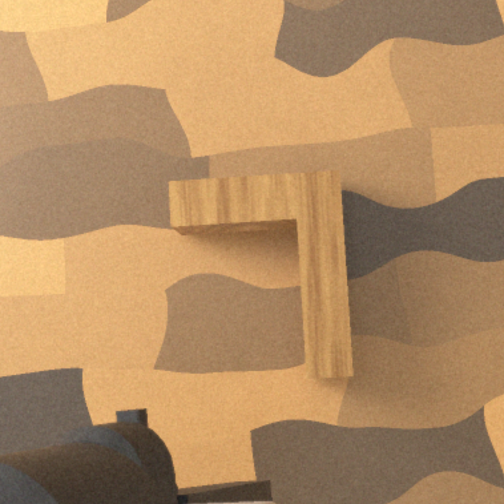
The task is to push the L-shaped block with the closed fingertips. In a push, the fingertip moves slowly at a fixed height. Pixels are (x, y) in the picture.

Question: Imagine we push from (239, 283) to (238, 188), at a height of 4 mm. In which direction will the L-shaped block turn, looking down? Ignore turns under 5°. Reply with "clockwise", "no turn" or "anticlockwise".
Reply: clockwise

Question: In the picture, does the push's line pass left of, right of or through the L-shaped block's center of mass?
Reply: Left of it

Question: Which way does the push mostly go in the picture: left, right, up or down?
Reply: up
